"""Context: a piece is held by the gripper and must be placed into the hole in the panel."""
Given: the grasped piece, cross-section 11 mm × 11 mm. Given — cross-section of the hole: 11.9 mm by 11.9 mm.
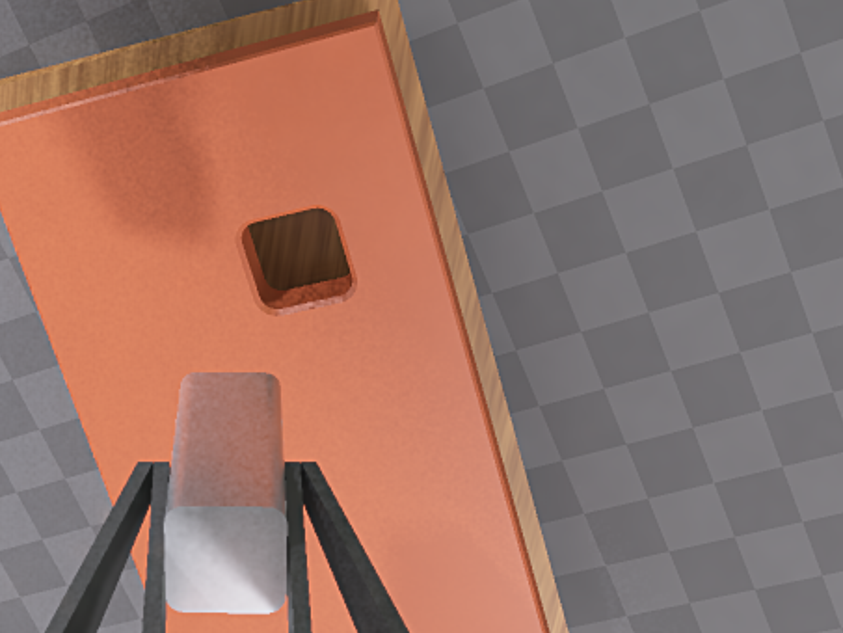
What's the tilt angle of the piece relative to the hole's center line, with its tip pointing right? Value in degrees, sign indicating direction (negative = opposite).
-6
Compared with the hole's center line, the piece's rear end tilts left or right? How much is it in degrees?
right, 6°
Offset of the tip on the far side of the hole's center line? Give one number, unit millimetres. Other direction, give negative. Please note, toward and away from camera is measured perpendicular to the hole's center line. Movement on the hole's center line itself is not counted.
10.7
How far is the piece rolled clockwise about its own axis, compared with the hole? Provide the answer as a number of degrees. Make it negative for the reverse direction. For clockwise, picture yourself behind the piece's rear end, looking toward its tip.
17
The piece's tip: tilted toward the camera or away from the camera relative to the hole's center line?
away
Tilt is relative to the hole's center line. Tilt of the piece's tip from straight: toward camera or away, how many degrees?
Away, 4°
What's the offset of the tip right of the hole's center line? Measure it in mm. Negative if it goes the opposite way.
-2.9
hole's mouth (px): (296, 261)
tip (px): (230, 417)
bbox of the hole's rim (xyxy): [235, 206, 356, 314]
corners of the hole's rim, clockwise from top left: (235, 228), (330, 206), (356, 294), (263, 314)
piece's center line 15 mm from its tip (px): (228, 487)
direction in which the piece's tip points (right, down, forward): [0.02, -0.30, 0.95]
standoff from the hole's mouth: 21.5 mm
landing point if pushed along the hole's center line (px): (254, 331)
